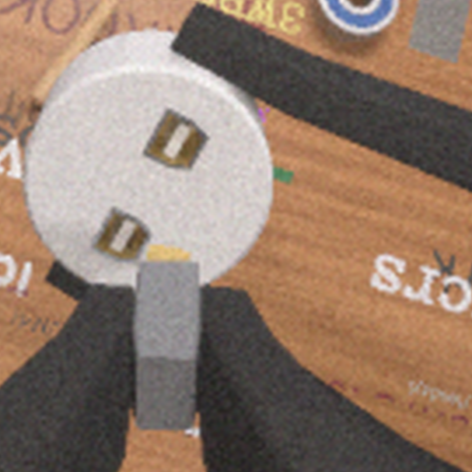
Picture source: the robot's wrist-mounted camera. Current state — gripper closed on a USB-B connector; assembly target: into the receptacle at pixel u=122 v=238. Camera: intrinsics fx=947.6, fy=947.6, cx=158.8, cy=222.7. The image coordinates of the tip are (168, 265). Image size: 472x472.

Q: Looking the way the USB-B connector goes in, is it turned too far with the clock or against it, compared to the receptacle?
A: Against it

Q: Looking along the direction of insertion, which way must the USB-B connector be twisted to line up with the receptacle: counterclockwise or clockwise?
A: clockwise

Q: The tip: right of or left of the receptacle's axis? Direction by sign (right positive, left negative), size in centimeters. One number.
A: 0.87

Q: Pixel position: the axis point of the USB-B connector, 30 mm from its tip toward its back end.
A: (166, 358)

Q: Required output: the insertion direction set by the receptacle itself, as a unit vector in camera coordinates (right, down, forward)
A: [0.02, -0.42, 0.91]

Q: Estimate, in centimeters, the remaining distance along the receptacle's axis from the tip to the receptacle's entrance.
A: 1.07 cm

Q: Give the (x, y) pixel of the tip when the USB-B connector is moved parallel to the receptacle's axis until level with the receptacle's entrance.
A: (169, 239)
